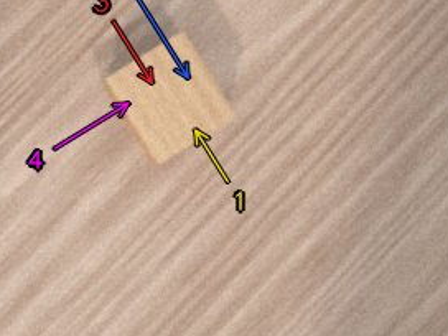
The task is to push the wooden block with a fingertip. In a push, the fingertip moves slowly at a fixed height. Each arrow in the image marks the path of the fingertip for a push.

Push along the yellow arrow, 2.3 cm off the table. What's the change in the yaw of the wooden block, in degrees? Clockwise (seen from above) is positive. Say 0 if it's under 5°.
0
